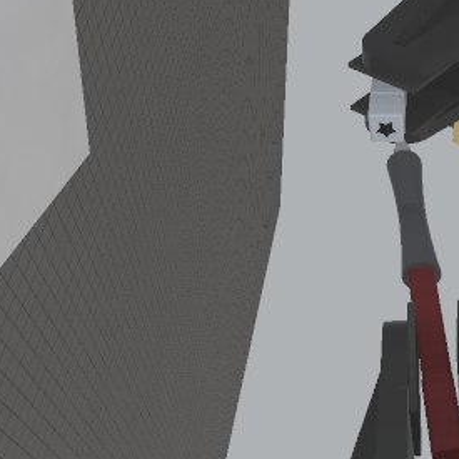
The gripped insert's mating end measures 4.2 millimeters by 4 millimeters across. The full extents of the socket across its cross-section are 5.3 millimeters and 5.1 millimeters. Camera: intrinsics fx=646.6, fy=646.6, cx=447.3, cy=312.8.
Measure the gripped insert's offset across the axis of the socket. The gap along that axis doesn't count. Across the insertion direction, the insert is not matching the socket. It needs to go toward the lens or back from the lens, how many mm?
Toward the lens, 1.8 mm.
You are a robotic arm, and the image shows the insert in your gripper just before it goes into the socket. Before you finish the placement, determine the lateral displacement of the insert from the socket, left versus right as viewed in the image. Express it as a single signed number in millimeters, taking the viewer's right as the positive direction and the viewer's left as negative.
+4.0 mm
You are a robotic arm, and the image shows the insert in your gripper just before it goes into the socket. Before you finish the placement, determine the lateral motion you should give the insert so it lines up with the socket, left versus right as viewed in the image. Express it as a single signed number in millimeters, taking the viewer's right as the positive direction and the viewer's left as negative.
-4.0 mm
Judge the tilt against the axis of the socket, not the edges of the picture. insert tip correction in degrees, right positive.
8
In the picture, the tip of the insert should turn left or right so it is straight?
right
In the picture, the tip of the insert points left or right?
left
